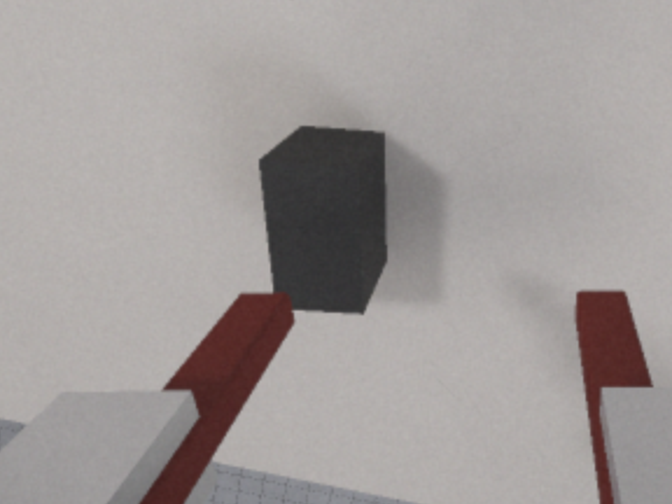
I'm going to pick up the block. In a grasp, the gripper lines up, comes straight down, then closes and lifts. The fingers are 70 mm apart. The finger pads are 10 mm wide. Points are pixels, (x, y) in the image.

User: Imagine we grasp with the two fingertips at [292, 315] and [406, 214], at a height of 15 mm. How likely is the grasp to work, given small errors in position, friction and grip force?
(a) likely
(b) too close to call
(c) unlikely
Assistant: c
